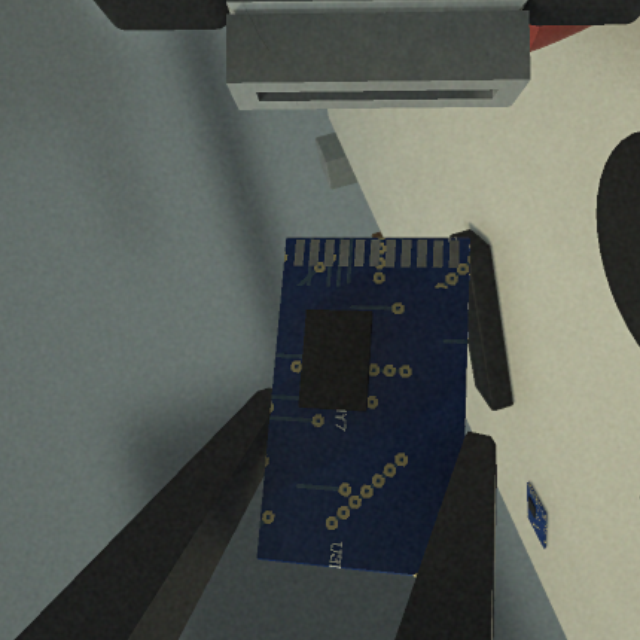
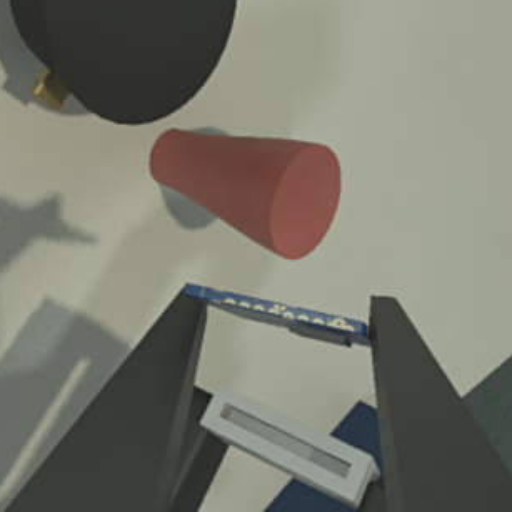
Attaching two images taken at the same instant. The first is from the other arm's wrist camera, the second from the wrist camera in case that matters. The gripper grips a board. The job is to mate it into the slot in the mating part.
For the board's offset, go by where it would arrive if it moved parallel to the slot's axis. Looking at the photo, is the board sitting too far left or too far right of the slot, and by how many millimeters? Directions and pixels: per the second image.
Too far right, 6.9 mm
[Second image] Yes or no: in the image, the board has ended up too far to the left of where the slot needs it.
No
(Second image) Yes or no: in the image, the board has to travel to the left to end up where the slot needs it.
Yes
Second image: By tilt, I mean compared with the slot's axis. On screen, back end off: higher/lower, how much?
Lower, 11°
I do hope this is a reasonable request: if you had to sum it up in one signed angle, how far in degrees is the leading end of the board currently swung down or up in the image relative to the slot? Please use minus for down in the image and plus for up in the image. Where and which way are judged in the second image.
+11°
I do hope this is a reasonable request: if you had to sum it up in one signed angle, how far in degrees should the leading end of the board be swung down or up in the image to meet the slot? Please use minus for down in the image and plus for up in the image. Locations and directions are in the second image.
-11°
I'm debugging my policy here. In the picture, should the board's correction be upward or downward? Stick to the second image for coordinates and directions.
Downward
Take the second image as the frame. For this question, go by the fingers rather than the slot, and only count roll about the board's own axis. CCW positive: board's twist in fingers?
-10°
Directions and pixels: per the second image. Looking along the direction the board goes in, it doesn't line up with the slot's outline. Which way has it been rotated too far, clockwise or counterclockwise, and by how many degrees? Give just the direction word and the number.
counterclockwise 11
